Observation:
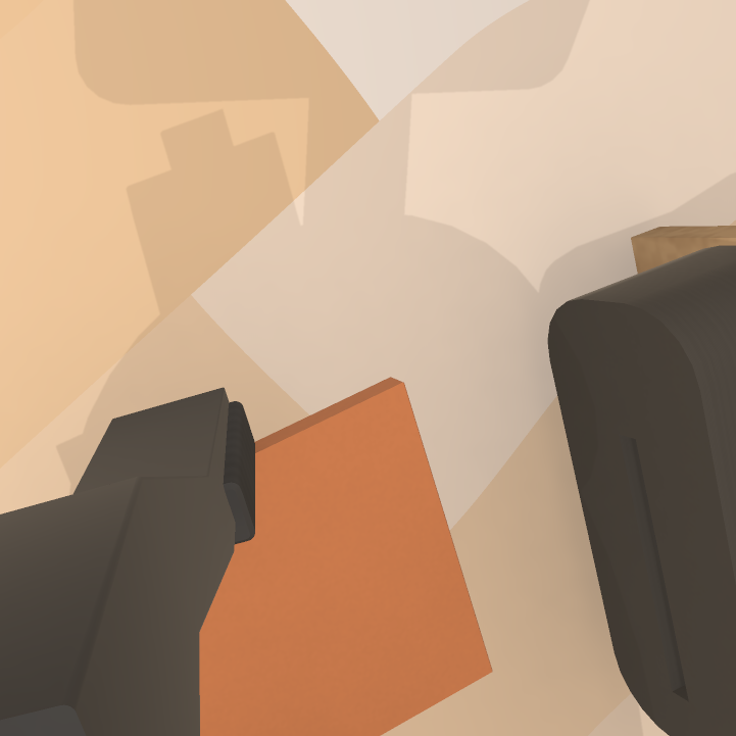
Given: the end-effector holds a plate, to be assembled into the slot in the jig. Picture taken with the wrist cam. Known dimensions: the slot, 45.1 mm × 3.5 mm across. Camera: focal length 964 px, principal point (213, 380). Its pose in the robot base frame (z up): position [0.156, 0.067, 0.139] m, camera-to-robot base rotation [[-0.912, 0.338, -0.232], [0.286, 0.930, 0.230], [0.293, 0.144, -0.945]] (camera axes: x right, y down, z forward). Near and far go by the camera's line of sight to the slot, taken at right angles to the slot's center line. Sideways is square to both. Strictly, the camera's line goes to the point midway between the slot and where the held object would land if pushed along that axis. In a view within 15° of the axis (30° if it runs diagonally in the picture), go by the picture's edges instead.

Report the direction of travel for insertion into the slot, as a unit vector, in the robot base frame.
[-1.00, 0.00, 0.00]
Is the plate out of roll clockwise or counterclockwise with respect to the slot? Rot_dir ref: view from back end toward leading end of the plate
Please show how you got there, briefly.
Across its leading end, its midline runs from (398, 378) to (486, 665)
Matched to the slot, that would run from (392, 376) to (493, 670)
So it's rolled about 4° clockwise
So: Clockwise
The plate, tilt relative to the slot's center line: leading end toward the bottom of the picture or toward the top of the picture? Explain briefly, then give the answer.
Leading end at (444, 530)
30 mm back along its center line: (244, 635)
If it were straight, that would be at (238, 620)
The difference has a component of 15.7 px toward the bottom of the picture
At about 8.23 px/mm, that's 15.7 / 8.23 = 1.9 mm
Its back end leans asin(1.9 / 30) = 4° that way, so its leading end points toward the top of the picture
So: Up
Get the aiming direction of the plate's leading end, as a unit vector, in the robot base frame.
[-1.00, -0.08, 0.00]
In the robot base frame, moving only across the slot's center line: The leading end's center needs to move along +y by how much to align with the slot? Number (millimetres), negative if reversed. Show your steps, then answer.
Move toward the bottom of the picture ≈ 16.9 mm, along [0.00, 0.85, 0.52]
Move to the far side ≈ 19.4 mm, along [0.00, 0.52, -0.85]
y: 16.9 × 0.85 + 19.4 × 0.52 = 24.5 mm
So: 24.5
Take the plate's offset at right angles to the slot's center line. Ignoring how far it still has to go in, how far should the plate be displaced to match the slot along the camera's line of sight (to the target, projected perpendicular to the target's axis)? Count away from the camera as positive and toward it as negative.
+19.4 mm
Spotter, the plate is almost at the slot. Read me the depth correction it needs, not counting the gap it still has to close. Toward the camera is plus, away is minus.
-19.4 mm
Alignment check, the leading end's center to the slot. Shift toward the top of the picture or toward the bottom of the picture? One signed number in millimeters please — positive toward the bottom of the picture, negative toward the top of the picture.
16.9
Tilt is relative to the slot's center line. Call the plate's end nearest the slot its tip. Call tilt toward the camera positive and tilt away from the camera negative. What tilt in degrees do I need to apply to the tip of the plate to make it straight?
-2°
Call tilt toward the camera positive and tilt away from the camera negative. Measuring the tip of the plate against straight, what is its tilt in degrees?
+2°
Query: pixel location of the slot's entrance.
(654, 571)
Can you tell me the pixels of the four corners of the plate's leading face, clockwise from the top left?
(391, 376), (404, 381), (493, 671), (480, 660)
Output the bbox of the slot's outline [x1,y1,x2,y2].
[619, 434, 688, 701]
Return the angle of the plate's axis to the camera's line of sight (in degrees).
70
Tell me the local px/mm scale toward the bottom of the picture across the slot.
7.0
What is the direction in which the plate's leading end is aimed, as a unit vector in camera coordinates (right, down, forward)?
[0.89, -0.41, 0.21]
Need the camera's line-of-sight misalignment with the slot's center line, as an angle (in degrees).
59
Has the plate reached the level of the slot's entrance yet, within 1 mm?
No
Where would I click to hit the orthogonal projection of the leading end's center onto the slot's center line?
(456, 665)
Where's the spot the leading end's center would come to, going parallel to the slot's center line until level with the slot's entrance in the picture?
(663, 434)
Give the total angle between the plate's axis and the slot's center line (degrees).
4
